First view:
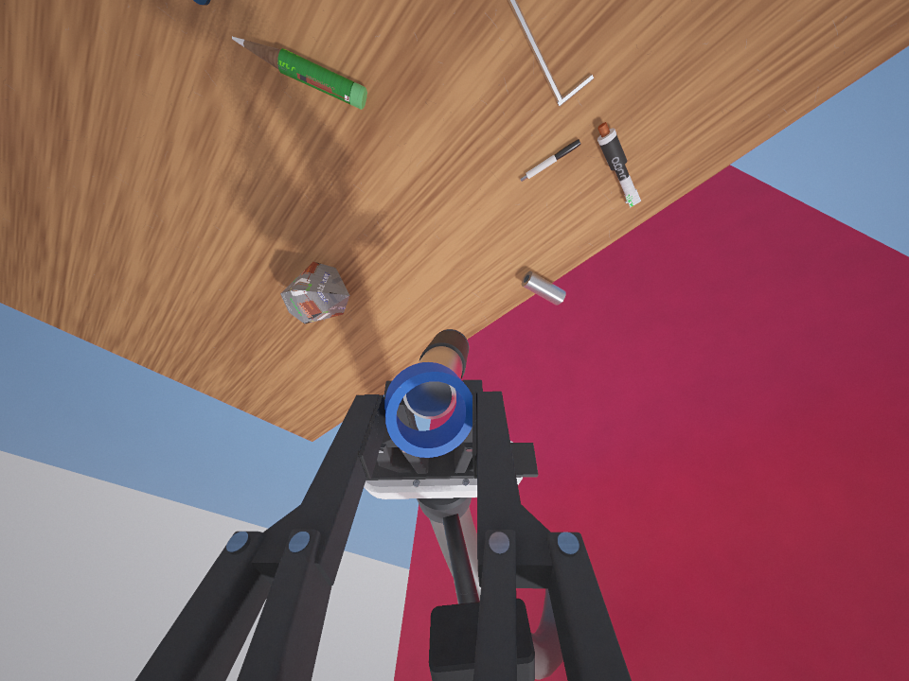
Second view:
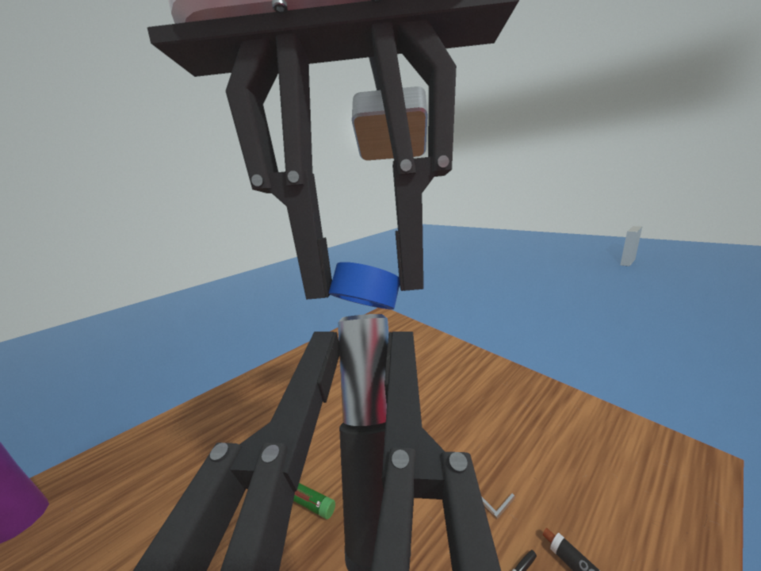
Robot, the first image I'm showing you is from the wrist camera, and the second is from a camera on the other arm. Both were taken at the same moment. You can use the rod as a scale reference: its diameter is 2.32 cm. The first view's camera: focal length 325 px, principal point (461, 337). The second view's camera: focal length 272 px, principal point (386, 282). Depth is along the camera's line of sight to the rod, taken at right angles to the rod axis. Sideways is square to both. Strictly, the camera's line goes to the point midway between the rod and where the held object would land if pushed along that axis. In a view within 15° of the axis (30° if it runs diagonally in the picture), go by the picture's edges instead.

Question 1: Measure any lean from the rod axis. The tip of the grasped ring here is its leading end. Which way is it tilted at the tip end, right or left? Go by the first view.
left
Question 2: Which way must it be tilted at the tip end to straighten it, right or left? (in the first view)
right
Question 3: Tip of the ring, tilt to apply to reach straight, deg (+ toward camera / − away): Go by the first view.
8°
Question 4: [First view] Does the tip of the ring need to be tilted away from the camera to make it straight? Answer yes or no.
no
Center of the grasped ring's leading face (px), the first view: (426, 401)
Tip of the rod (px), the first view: (428, 395)
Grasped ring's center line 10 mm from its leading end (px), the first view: (430, 410)
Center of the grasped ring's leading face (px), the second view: (361, 301)
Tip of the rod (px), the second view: (362, 316)
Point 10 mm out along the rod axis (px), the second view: (361, 295)
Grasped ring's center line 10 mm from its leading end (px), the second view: (366, 281)
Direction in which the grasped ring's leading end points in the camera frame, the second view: [-0.22, 0.96, -0.17]
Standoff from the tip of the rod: 7 mm
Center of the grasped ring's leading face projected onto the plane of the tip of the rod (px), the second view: (362, 316)
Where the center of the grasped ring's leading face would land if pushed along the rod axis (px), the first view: (428, 395)
